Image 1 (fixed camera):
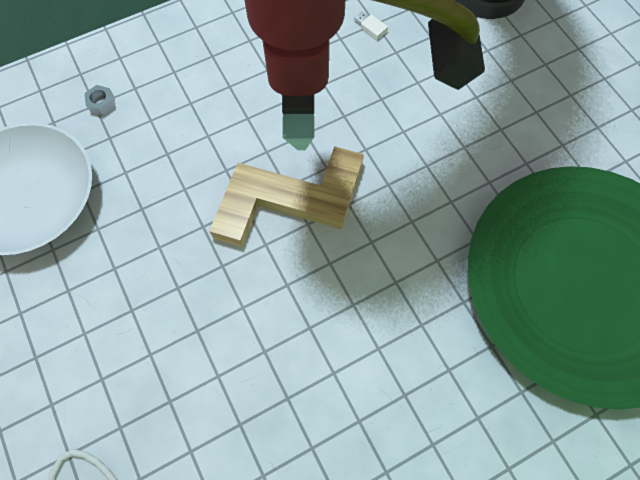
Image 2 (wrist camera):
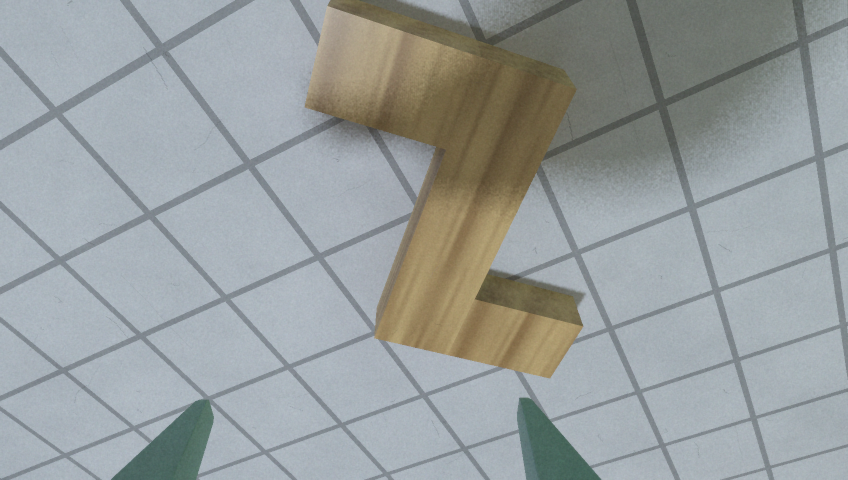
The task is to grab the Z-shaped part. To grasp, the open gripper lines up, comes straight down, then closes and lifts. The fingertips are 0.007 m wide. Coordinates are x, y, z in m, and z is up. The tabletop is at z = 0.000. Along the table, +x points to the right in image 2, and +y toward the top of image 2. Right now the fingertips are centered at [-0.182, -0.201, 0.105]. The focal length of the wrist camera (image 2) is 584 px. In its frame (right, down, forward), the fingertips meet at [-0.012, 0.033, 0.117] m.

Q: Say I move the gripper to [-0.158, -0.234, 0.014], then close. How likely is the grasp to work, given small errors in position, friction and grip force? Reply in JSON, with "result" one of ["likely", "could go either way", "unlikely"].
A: {"result": "likely"}
